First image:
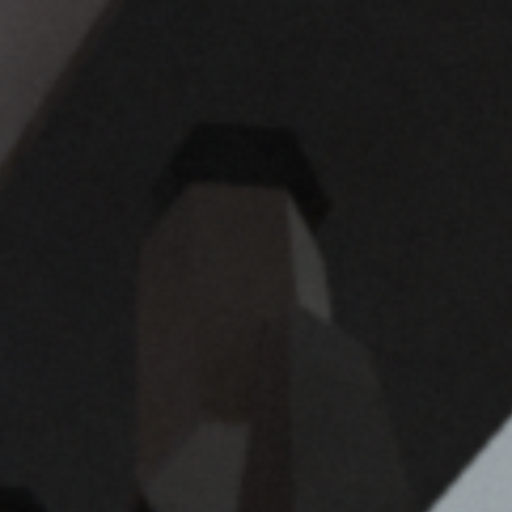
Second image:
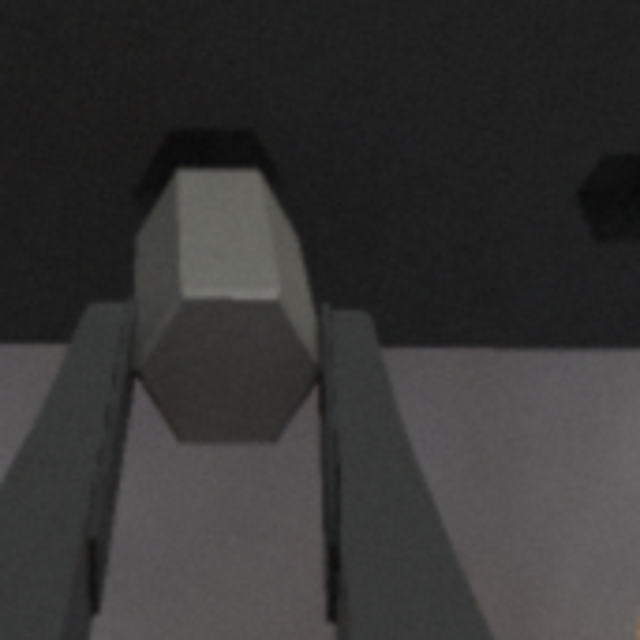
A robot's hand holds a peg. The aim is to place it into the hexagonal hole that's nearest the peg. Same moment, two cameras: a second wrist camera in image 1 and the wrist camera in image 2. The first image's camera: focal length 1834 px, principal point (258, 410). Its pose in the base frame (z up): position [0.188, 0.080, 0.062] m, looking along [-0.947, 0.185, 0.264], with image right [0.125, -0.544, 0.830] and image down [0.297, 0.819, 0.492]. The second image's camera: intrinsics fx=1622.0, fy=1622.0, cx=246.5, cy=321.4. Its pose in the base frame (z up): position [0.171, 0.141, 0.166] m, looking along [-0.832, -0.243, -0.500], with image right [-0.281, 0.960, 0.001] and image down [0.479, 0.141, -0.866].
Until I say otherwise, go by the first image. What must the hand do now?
Swing the peg's back end 4° left and 7° towards the camera, pivoting on its tip. Shift the peg 0.7 mm towards the camera. Then slide it straight in.
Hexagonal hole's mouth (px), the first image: (239, 201)
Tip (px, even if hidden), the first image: (231, 251)
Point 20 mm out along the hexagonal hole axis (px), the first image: (232, 303)
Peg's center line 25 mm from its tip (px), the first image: (242, 434)
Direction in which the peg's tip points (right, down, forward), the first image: [-0.05, -0.61, 0.79]
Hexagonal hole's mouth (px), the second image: (212, 194)
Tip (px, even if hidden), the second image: (216, 235)
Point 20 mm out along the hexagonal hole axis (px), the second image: (203, 289)
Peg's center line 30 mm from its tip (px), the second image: (228, 361)
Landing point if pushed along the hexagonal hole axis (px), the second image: (220, 194)
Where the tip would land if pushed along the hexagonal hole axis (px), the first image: (234, 207)
